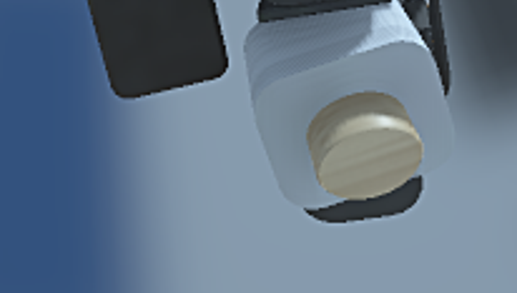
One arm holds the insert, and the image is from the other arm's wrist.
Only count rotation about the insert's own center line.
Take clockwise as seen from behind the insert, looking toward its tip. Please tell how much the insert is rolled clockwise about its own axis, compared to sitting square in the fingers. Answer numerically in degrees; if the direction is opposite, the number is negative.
+6
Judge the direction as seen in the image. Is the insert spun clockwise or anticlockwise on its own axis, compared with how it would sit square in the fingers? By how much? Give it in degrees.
anticlockwise, 6°
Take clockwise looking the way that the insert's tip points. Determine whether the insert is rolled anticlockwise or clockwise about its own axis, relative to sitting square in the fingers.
clockwise
